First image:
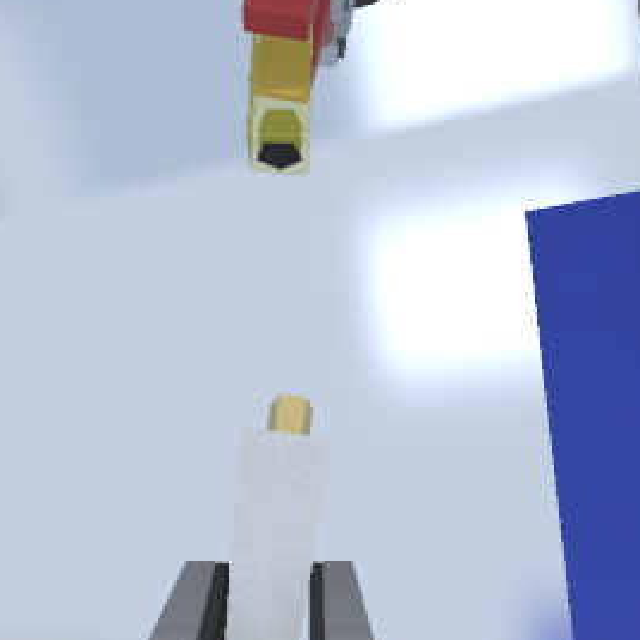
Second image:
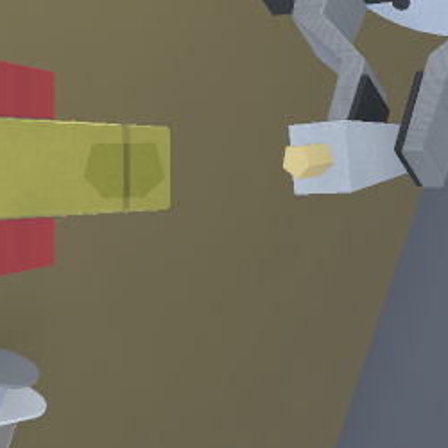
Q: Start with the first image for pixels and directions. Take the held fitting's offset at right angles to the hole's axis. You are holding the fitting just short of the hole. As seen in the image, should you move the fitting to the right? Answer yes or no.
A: No
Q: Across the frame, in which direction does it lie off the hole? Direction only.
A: right
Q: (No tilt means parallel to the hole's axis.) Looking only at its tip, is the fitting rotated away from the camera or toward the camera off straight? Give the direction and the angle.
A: Away from the camera, 4°
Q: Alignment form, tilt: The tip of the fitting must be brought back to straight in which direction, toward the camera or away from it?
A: The tip must be brought back 4° toward the camera.
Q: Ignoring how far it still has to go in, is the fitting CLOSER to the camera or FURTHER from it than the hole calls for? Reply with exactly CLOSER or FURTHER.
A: CLOSER
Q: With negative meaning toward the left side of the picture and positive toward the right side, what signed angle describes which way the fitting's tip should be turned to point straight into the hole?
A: -5°
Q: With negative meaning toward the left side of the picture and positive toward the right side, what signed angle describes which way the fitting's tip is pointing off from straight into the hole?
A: +5°
